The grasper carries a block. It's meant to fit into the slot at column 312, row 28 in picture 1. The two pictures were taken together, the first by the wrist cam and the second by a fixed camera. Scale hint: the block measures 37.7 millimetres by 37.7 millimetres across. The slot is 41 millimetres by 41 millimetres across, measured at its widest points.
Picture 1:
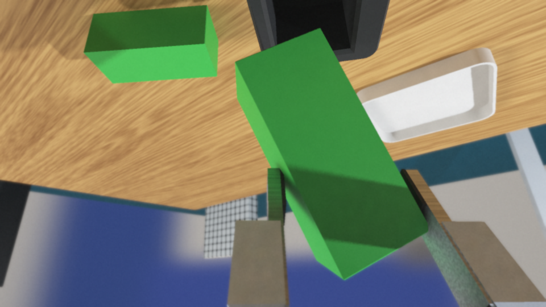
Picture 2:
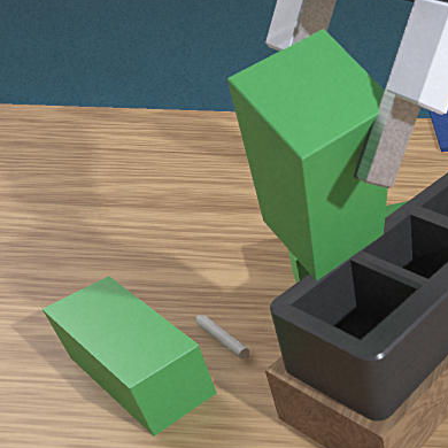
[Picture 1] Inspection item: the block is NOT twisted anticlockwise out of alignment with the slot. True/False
True
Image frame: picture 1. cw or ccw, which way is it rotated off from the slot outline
cw
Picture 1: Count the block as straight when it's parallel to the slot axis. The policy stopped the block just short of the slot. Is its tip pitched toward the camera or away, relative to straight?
Its tip is pitched toward the camera.
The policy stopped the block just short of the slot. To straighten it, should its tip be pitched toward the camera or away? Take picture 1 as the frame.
Its tip should be pitched away from the camera.
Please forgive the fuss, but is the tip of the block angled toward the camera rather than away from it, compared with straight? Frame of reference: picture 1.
Yes
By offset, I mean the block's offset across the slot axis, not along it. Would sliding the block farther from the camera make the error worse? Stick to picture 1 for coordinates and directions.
No
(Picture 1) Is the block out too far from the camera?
No
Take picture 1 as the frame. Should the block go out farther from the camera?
Yes
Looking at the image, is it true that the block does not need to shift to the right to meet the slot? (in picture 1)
No
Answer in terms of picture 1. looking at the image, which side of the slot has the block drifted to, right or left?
left
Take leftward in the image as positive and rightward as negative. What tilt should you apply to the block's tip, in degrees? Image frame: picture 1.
-22°
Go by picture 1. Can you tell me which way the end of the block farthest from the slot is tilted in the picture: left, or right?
Right
